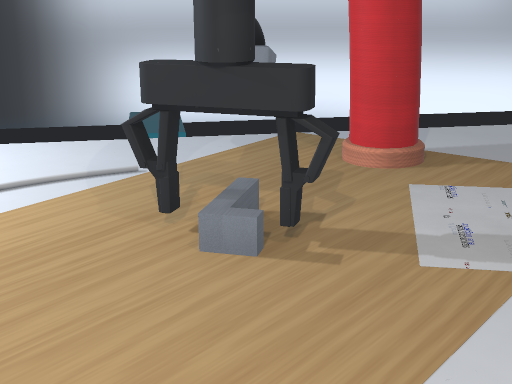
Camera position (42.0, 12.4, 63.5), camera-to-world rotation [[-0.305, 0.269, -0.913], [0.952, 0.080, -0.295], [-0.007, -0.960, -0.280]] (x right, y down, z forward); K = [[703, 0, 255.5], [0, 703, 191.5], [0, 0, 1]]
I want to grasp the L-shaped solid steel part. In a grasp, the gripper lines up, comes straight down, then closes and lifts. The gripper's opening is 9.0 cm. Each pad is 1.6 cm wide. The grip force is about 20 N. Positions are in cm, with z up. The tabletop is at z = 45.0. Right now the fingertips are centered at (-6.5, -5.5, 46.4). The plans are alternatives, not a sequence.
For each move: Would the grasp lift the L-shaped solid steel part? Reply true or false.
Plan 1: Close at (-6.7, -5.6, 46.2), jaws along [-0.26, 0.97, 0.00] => true
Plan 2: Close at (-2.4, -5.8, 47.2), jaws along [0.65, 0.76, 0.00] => false
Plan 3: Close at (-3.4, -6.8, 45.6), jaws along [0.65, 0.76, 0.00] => false
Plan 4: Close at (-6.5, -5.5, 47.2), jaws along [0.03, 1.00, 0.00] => true
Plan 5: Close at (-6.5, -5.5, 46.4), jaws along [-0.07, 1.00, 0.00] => true
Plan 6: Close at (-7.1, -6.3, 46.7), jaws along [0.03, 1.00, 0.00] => true
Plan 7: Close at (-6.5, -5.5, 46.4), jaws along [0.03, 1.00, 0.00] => true
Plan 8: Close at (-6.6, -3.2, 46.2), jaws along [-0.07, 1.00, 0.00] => true
